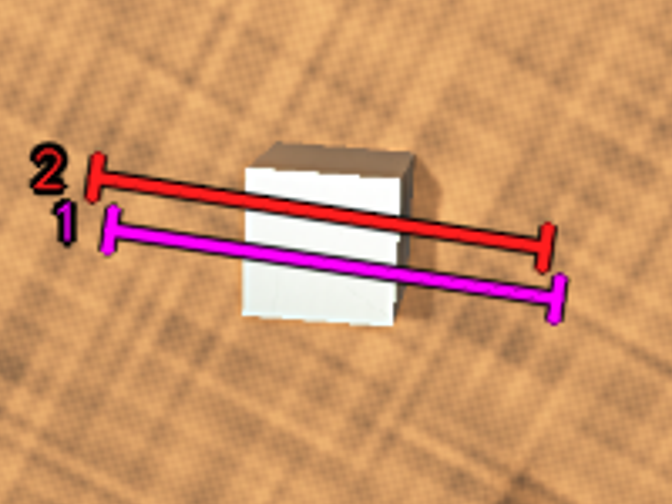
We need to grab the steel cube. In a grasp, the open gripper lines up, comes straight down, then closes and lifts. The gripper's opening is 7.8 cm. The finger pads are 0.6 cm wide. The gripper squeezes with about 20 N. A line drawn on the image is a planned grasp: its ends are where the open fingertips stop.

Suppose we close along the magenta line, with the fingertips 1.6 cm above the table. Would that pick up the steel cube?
Yes.
